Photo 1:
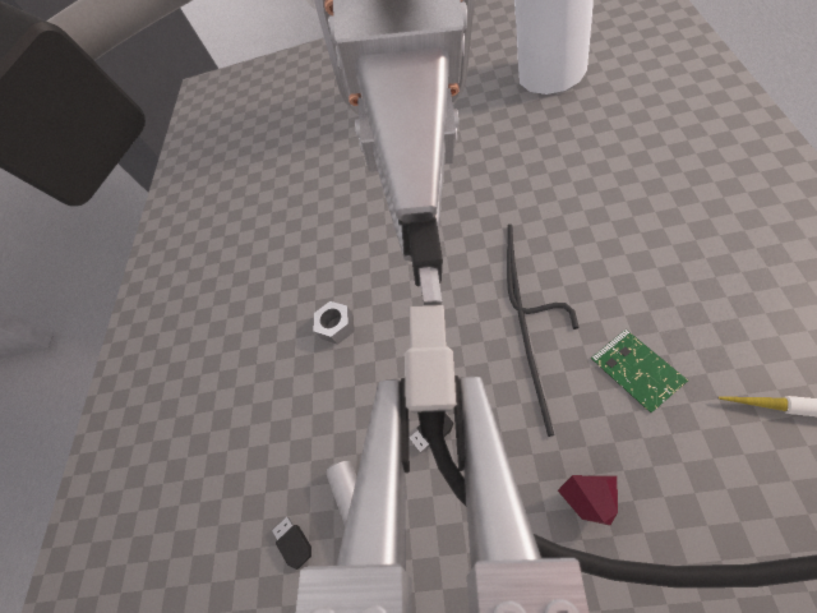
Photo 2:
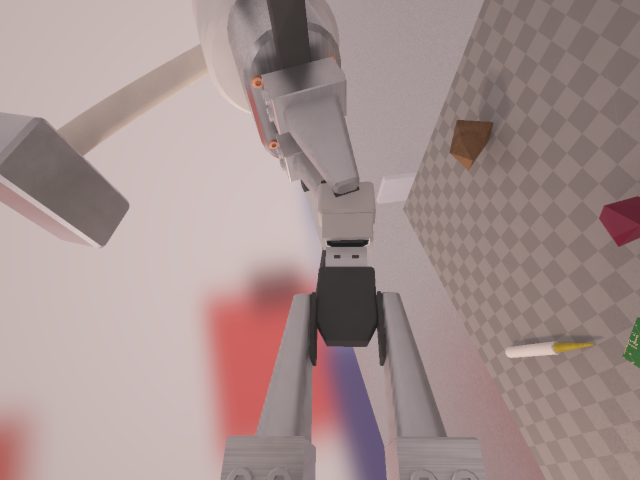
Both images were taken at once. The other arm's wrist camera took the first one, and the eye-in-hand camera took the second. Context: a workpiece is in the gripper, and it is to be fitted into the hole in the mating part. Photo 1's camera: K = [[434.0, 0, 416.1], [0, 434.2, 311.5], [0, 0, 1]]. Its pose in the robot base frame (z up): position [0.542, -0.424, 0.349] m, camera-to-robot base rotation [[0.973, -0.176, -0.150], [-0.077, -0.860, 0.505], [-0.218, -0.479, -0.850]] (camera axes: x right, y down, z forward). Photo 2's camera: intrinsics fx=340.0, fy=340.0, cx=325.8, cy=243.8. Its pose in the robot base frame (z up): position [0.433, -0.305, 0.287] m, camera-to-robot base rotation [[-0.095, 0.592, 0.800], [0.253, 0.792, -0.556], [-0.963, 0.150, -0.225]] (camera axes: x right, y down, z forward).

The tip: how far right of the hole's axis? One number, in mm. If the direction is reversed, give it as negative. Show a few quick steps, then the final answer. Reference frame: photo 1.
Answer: Tip at (433, 308), hole at (426, 315)
Gap along the axis ≈ 1.6 mm
Pushed straight in, it lands at (433, 314)
Its miss has a component of 6.6 px right
Scale that way ≈ 3.92 px/mm
Offset = 6.6 / 3.92 = 1.7 mm
Answer: 1.7
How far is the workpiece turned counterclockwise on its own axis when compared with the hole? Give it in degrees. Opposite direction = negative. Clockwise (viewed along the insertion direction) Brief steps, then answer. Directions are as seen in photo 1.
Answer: Across its tip, its midline runs from (424, 309) to (441, 307)
Matched to the hole, that would run from (424, 309) to (441, 307)
So it's rolled about 0°
Answer: 0
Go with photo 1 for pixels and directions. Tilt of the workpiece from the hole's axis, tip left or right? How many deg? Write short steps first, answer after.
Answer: Tip at (433, 308)
20 mm back along its center line: (422, 236)
If it were straight, that would be at (429, 236)
The difference has a component of 6.8 px left
At about 3.74 px/mm, that's 6.8 / 3.74 = 1.8 mm
Its back end leans asin(1.8 / 20) = 5° that way, so its tip points right
Answer: 5 degrees right
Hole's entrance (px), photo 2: (347, 243)
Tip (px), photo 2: (346, 250)
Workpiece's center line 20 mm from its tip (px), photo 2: (346, 301)
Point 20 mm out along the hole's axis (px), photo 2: (349, 297)
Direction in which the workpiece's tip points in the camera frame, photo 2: [0.03, -0.81, 0.59]
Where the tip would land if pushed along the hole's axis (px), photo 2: (346, 246)
